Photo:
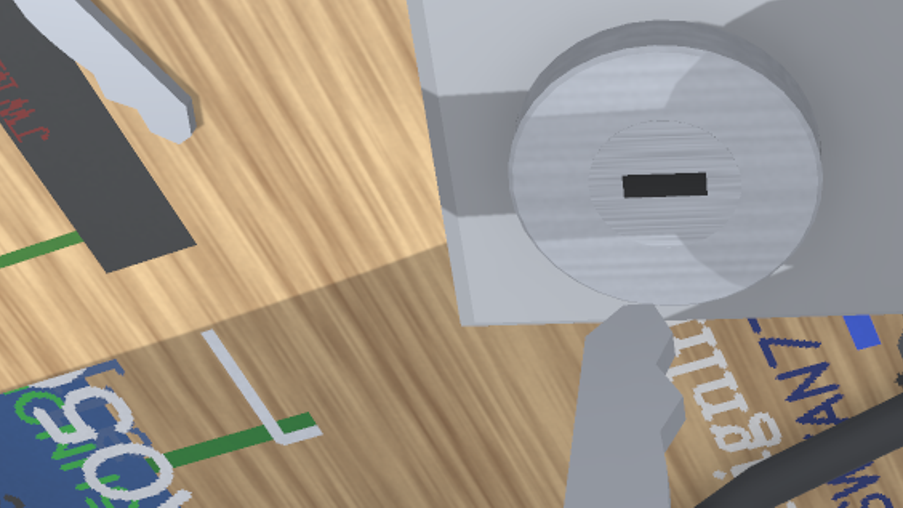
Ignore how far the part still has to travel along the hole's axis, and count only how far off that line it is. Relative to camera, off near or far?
Near

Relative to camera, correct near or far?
Far

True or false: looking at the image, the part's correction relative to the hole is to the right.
True
